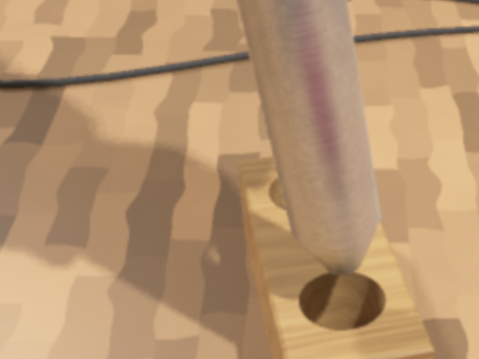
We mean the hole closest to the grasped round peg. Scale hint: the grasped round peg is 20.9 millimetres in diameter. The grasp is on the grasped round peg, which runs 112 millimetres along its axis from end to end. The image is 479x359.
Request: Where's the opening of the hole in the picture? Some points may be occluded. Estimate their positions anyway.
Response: [342, 299]
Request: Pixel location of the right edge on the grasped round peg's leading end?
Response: [362, 260]
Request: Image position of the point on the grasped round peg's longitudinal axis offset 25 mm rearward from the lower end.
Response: [326, 175]
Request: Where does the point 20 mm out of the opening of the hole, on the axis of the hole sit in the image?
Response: [341, 236]
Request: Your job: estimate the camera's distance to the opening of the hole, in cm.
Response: 21.6 cm
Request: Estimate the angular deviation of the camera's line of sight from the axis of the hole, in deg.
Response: 46.9
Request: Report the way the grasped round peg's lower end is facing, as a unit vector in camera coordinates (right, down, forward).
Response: [0.09, 0.78, 0.62]
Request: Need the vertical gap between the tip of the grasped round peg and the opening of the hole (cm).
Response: 1.08
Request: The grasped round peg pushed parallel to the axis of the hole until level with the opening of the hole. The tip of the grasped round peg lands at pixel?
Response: [344, 296]
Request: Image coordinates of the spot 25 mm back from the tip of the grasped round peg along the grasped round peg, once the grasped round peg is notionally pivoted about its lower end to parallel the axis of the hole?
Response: [343, 177]
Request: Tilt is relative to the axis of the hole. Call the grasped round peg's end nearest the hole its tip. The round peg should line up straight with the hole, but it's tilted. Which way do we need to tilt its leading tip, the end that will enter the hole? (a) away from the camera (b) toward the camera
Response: a
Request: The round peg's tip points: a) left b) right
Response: b
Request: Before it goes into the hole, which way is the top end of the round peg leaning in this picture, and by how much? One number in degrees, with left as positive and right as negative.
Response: 8.2°
